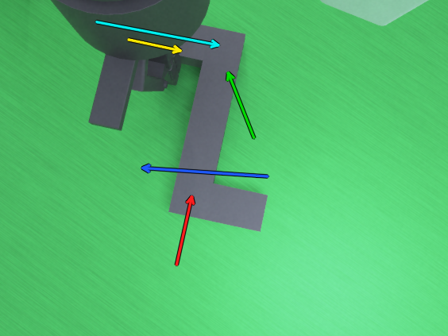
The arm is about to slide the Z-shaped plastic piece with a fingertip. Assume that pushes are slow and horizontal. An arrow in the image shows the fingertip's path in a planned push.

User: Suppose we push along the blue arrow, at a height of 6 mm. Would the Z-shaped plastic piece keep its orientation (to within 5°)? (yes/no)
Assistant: no
